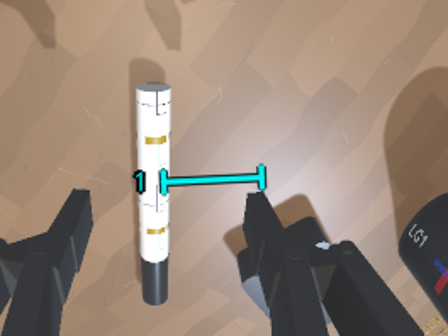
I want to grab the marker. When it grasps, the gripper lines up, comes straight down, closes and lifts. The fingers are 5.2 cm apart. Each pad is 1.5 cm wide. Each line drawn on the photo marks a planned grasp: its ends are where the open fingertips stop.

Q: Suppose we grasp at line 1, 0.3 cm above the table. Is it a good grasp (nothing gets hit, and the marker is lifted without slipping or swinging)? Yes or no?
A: No
